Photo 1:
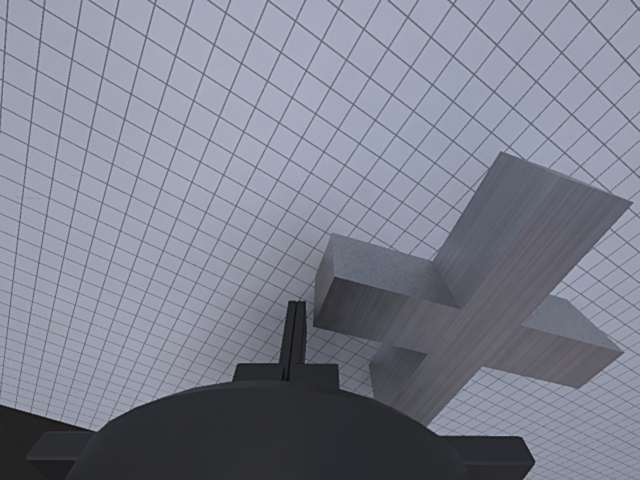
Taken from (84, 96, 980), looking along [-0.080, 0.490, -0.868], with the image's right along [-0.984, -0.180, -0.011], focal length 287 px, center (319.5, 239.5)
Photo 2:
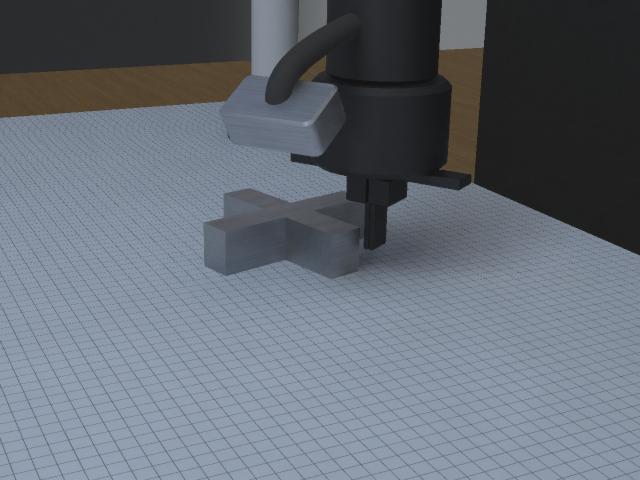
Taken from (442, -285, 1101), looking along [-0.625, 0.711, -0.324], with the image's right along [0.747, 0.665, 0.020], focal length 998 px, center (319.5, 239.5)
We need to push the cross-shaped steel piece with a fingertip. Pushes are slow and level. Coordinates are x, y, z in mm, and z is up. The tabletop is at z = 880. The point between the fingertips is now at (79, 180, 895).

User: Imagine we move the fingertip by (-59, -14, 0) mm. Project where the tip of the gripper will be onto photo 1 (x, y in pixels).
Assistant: (450, 311)

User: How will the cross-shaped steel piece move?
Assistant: It slides, and turns clockwise by about 10° (seen from above).
